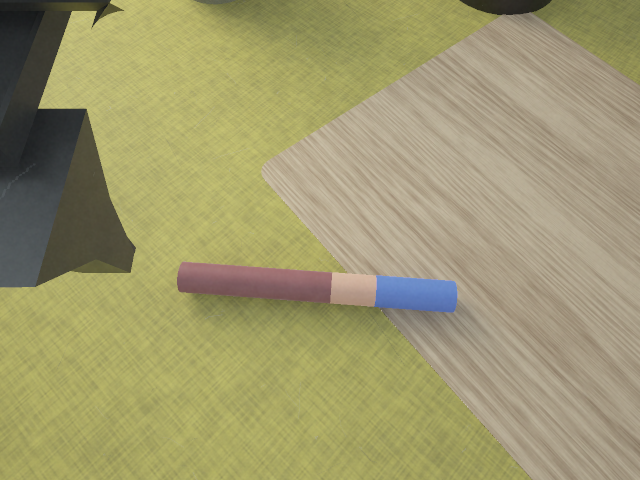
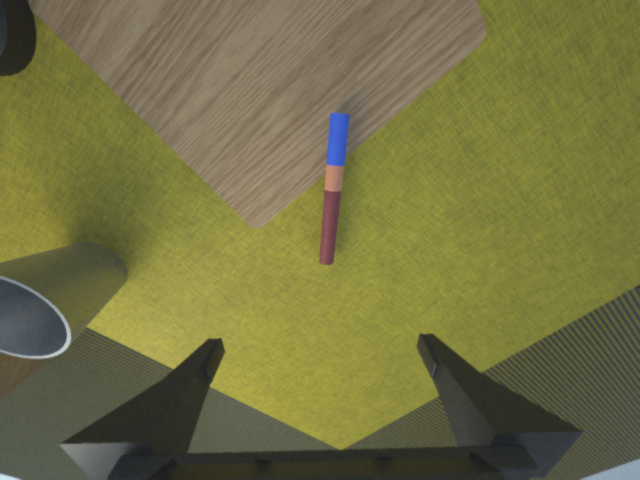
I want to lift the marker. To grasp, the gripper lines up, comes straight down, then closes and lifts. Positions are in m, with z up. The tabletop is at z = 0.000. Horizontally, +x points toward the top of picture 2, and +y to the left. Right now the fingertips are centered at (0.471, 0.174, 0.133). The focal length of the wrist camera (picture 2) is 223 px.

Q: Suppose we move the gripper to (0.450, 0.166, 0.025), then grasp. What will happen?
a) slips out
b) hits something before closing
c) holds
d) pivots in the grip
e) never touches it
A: e

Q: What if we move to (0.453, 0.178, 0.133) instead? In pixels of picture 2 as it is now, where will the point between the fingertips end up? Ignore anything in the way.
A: (314, 364)

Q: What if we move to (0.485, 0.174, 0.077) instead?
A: (319, 265)

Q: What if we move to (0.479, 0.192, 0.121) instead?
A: (289, 315)
